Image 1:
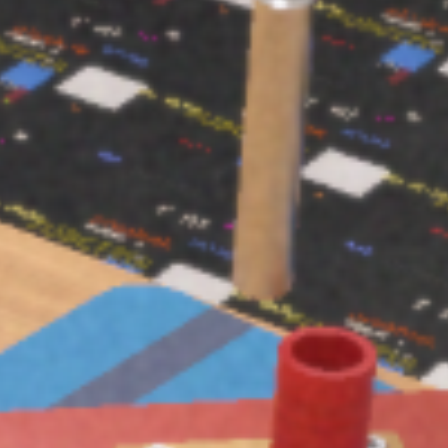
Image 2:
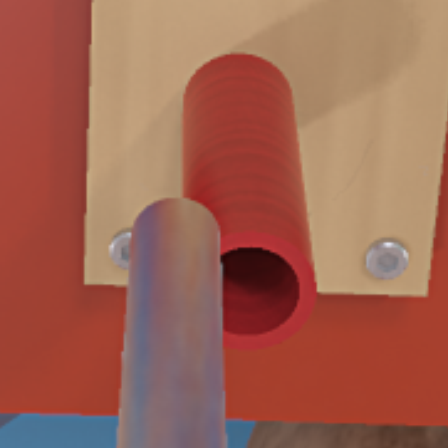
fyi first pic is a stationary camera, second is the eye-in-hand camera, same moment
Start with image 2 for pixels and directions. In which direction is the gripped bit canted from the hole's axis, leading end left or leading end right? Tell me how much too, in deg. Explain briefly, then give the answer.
Leading end at [175, 232]
30 mm back along its center line: [172, 430]
If it were straight, that would be at [172, 430]
The difference has a component of 0.0 px right
At about 13.78 px/mm, that's 0.0 / 13.78 = 0.0 mm
Its tail end leans asin(0.0 / 30) = 0° that way
Answer: 0°
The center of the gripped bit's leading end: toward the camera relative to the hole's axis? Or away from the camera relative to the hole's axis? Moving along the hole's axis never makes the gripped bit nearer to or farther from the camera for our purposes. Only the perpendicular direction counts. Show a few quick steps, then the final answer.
Image 2: leading end at [175, 232], hole at [248, 291]
Image 1: leading end at [261, 287], hole at [327, 351]
Let g be the gap along the axis, d the offset away from image 2's camera, and s the offset to the right in image 2
s ≈ -6.5 mm
In image 2 it looks -5.6 mm out along the axis: 0.51 g + 0.86 d + 0.03 s = -5.6
In image 1 it looks 7.4 mm out along the axis: 0.86 g - 0.48 d + 0.18 s = 7.4
Solving: g = 4.9 mm, d = -9.2 mm
Answer: toward
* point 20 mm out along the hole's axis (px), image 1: [339, 216]
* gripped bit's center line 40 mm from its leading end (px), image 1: [284, 11]
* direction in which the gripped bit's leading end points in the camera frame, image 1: [-0.03, 0.89, 0.45]
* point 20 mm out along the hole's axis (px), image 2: [255, 415]
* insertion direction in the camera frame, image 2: [-0.05, -0.40, 0.91]
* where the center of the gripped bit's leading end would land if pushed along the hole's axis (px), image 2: [176, 206]
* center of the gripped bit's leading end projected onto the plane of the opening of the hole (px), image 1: [258, 319]
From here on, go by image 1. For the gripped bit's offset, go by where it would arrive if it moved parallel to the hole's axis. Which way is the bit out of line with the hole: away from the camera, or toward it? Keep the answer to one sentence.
It is out of line away from the camera.
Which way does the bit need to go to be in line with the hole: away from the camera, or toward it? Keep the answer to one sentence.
It needs to go toward the camera.
